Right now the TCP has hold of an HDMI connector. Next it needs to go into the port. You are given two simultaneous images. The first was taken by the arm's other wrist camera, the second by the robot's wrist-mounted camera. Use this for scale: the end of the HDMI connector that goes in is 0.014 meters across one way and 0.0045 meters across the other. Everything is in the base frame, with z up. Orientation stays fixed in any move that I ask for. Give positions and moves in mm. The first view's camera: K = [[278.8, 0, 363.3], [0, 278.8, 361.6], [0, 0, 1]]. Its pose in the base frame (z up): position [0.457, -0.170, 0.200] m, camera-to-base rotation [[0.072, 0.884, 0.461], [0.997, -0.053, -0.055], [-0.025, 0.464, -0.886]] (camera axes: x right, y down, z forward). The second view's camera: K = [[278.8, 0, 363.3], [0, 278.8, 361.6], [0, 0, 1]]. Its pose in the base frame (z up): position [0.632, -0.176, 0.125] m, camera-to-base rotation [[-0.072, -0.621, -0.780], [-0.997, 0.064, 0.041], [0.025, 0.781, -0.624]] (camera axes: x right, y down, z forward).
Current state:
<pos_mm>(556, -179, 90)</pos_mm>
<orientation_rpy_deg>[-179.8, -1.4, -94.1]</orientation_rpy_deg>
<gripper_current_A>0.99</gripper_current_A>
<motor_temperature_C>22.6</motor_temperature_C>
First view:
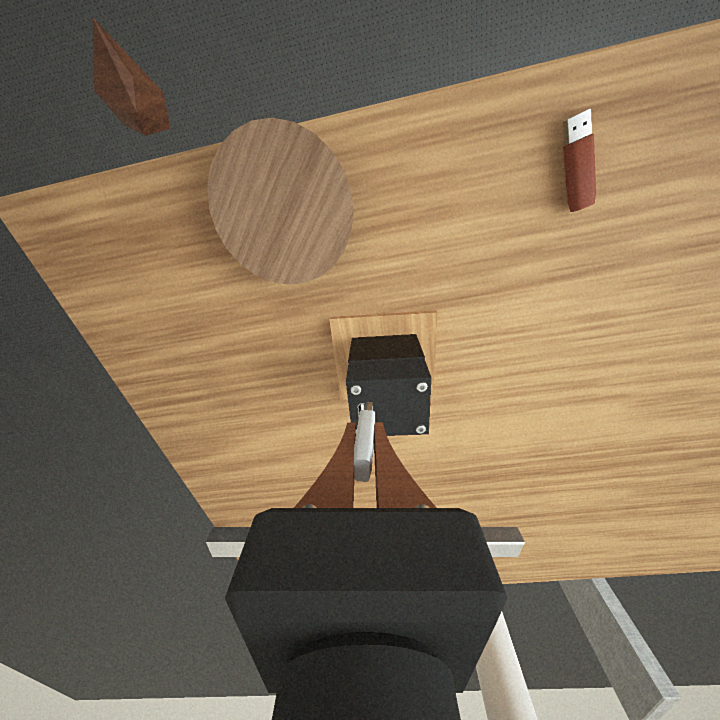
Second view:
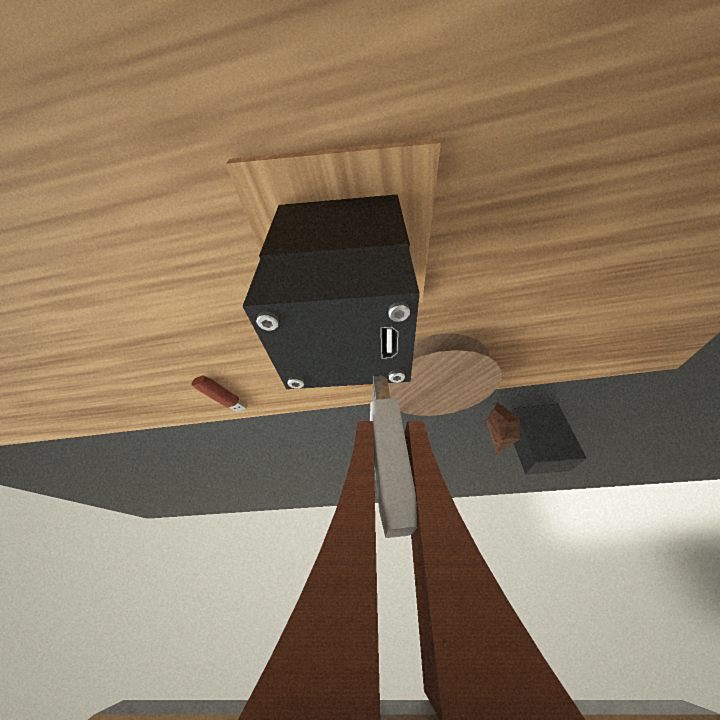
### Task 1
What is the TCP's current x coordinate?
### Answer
556

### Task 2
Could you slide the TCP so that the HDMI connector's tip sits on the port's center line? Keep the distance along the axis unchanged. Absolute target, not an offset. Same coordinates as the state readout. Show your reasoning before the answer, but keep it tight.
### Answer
Now at (556, -179, 90)
Move by (9, -4, 0)
x: 556 + 9 = 565
y: -179 - 4 = -183
z: 90 + 0 = 90
So: (565, -183, 90)
